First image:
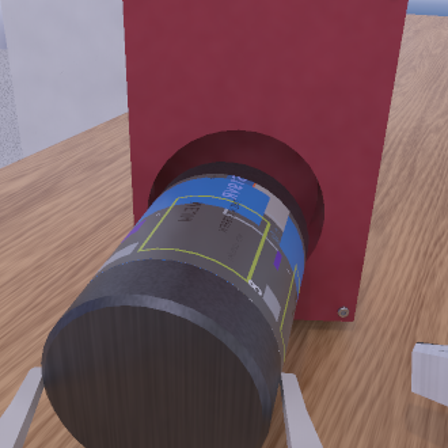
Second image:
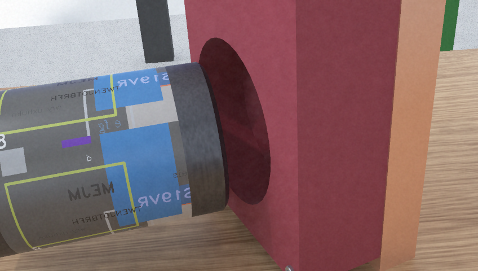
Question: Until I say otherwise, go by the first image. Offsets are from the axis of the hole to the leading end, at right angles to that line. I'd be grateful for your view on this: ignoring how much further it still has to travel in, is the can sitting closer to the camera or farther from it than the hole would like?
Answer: farther
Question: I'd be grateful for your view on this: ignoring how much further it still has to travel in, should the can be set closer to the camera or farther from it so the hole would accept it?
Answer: closer
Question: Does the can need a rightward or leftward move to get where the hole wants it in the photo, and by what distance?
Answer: Rightward, 2.4 mm
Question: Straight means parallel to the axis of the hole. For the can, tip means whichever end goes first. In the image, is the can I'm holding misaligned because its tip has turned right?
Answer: Yes
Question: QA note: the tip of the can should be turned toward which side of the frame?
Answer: Left
